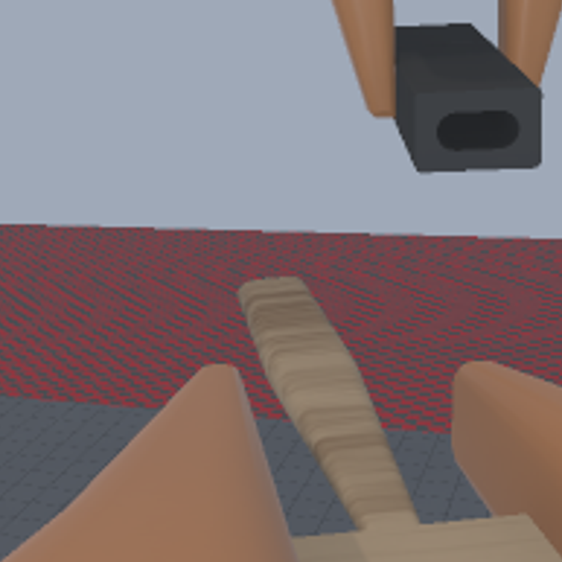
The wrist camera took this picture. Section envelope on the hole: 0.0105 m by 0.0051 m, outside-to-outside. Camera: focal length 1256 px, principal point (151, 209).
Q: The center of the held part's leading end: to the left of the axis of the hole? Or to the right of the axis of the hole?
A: left
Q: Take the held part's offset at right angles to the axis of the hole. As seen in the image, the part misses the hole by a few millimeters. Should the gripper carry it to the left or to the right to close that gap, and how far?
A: To the right, 31.7 mm
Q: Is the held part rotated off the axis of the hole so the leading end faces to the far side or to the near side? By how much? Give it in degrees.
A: far side, 6°
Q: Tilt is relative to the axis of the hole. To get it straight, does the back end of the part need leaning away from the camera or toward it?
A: Away from the camera
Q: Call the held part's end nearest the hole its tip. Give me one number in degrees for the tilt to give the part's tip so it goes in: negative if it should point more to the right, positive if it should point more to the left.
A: -8°
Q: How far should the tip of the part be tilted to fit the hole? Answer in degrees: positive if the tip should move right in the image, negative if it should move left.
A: +8°
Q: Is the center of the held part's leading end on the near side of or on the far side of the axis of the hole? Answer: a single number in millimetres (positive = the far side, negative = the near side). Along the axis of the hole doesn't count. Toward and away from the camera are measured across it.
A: 13.2
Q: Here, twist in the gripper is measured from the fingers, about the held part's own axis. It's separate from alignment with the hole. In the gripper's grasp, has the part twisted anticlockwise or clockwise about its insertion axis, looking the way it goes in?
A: Anticlockwise
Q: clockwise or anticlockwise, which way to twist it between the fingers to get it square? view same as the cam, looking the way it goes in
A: clockwise
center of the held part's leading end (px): (269, 286)
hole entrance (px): (477, 130)
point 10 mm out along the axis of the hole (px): (491, 149)
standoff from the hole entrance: 0.5 mm
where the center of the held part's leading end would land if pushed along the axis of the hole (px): (269, 285)
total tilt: 10°
